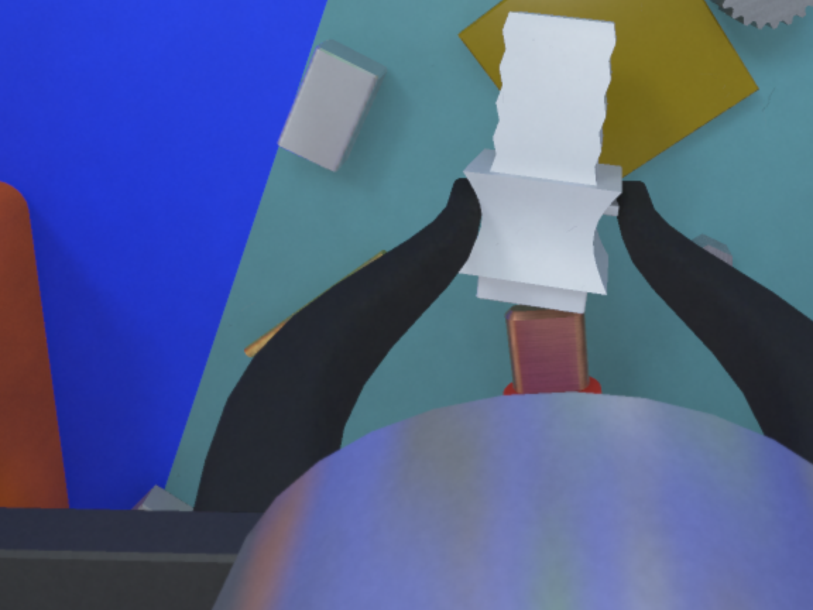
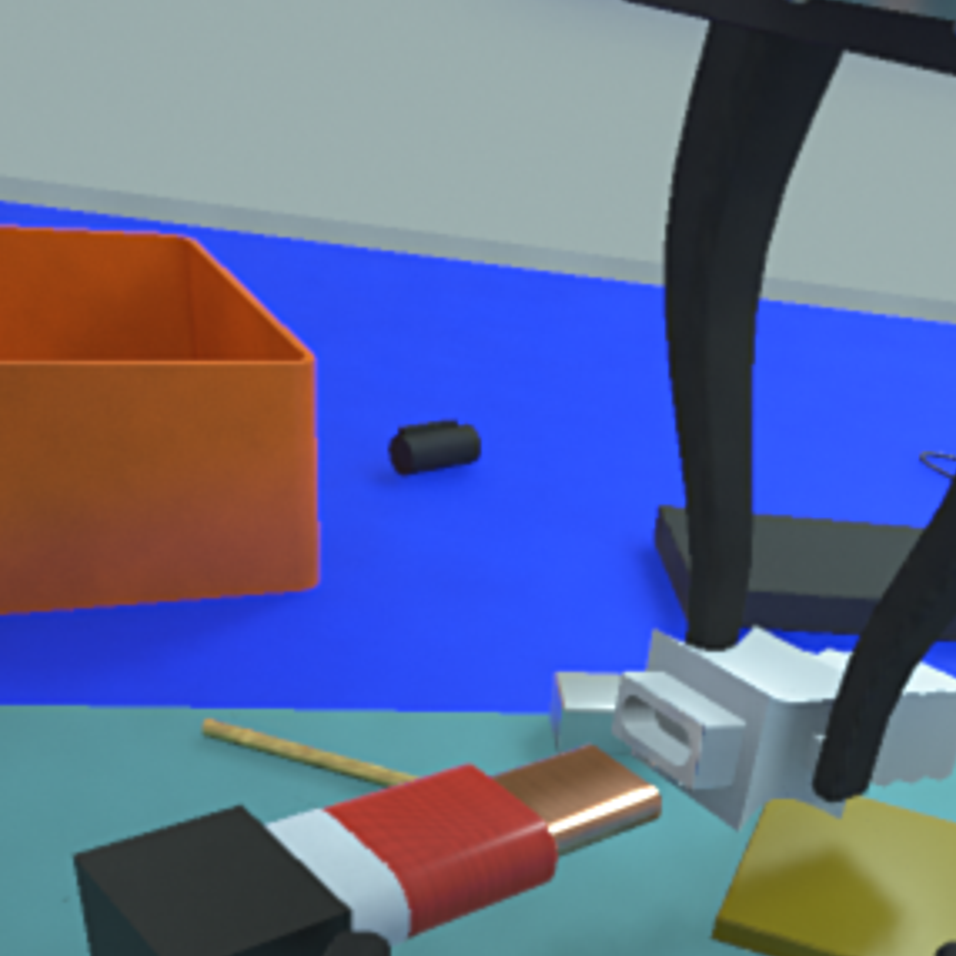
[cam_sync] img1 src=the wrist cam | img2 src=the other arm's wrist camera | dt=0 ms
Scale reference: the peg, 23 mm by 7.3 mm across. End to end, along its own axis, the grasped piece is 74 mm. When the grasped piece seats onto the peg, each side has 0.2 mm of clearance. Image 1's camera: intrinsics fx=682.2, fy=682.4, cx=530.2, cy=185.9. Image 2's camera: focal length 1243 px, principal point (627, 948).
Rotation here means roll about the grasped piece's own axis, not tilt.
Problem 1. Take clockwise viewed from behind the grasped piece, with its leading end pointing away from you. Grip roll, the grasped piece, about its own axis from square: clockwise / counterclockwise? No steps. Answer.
clockwise
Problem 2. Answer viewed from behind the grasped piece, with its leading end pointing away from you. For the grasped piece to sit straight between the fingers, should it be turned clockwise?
no
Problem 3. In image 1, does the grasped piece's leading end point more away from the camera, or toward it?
away
